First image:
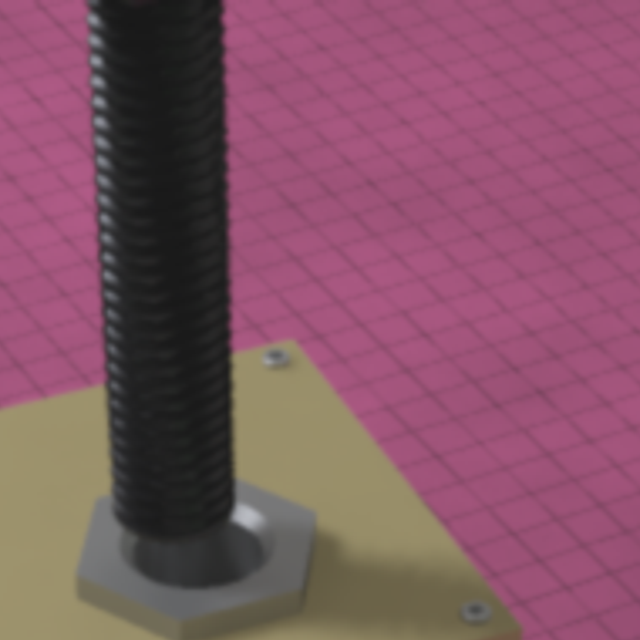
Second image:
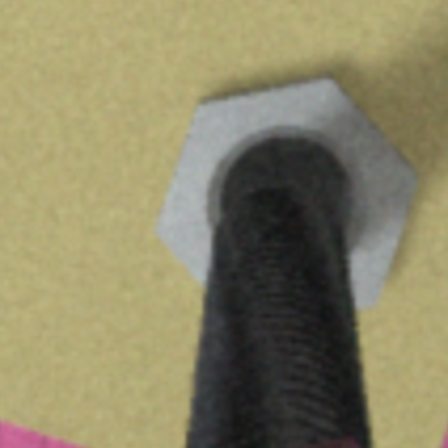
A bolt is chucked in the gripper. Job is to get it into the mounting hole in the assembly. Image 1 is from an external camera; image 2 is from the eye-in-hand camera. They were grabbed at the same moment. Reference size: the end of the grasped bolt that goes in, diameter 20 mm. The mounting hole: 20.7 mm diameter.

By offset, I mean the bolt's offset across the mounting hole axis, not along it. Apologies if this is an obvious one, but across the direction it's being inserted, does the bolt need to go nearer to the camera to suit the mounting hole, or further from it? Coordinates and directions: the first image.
further
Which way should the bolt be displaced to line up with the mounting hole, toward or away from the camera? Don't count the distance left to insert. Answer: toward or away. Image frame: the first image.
away
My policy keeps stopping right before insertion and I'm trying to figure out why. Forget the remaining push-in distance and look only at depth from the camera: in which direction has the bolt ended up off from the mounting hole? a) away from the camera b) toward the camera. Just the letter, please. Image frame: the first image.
b
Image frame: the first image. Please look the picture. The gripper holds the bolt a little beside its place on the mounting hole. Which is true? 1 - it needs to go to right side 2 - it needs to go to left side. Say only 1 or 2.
1
